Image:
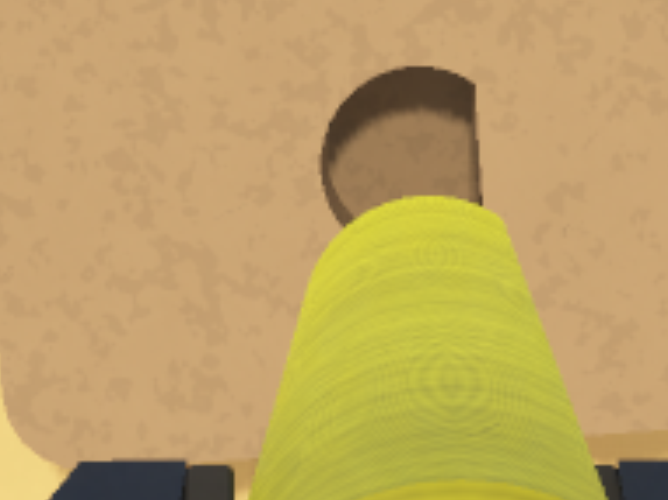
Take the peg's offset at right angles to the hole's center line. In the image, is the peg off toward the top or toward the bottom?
Bottom
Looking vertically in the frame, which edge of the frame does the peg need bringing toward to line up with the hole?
The top edge
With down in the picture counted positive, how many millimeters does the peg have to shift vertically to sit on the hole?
-4.0 mm
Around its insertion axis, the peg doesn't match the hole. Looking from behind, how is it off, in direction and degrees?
Clockwise by 4°
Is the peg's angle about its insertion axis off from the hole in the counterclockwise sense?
No.
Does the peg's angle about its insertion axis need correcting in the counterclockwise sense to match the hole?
Yes.
